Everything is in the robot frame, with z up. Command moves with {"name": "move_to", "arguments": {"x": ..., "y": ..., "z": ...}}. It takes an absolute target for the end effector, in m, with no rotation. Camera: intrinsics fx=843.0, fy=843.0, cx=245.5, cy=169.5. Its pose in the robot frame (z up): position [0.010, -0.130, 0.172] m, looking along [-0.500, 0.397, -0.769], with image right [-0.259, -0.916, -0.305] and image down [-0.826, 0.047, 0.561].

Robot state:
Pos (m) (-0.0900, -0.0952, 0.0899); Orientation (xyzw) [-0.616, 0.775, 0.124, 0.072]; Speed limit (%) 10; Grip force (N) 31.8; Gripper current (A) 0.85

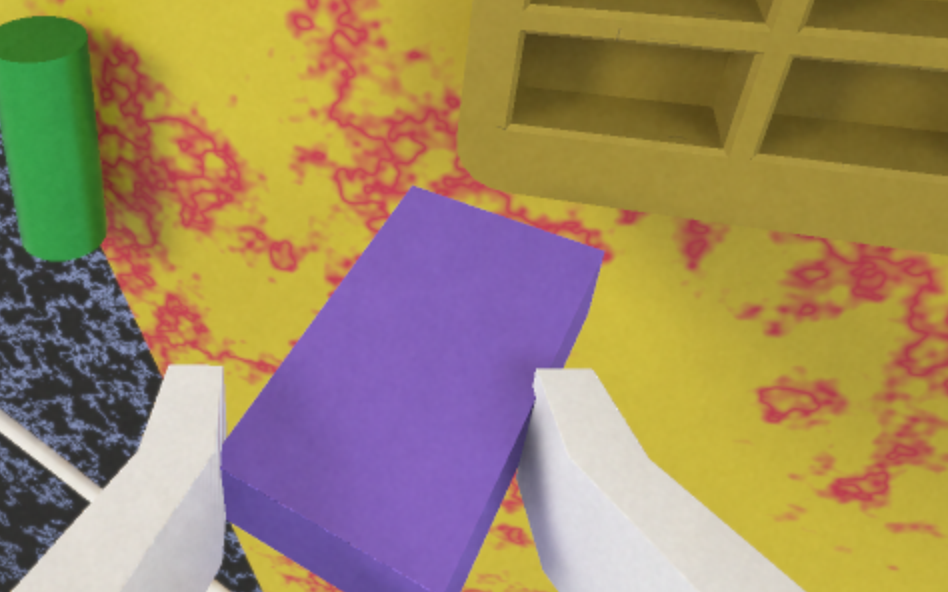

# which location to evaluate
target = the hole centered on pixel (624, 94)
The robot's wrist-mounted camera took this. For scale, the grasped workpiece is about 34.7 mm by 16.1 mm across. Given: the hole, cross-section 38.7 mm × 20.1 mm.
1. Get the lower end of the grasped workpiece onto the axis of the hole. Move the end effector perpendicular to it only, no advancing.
{"name": "move_to", "arguments": {"x": -0.0757, "y": -0.1176, "z": 0.0899}}
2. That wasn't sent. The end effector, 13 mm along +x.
{"name": "move_to", "arguments": {"x": -0.0770, "y": -0.0952, "z": 0.0899}}
